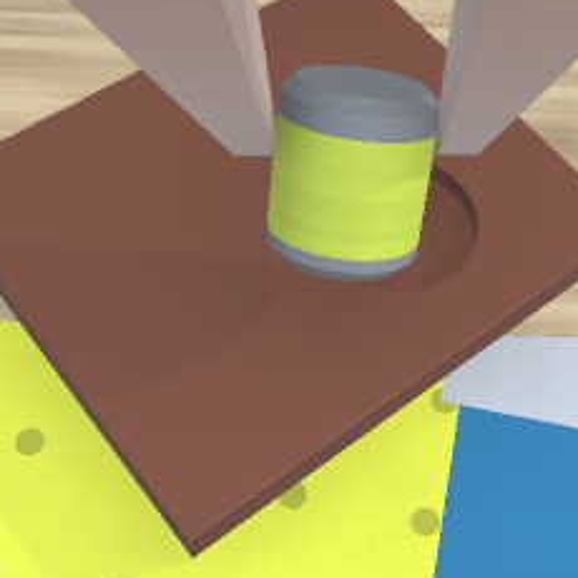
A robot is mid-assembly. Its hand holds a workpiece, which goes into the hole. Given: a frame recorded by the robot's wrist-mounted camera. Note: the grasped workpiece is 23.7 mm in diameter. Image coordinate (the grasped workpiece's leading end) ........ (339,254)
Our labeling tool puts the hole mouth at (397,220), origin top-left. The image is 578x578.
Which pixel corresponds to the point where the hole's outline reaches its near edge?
(388,289)

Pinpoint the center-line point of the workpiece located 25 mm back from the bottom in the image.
(360,97)

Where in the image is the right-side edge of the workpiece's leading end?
(401,263)

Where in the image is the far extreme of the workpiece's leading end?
(344,232)

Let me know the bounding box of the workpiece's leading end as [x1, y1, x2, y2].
[277, 230, 400, 280]

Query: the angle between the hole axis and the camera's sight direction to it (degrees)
36°

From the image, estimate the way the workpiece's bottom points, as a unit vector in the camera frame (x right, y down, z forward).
[-0.13, 0.88, 0.47]

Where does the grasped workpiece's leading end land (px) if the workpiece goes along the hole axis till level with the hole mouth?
(335,293)

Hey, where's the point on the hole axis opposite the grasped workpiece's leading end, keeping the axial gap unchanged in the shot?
(404,178)

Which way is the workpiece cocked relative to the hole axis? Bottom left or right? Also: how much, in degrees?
0°

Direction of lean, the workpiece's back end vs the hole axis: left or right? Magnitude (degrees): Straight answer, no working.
0°

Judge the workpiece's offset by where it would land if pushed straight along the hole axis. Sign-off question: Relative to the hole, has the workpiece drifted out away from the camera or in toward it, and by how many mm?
In toward the camera, 17 mm

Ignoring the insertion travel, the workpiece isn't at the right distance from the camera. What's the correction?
Move it farther from the camera.

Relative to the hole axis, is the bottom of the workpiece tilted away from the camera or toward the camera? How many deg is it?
Toward, 35°

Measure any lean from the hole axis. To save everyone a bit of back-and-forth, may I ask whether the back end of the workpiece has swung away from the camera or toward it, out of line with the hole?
Away
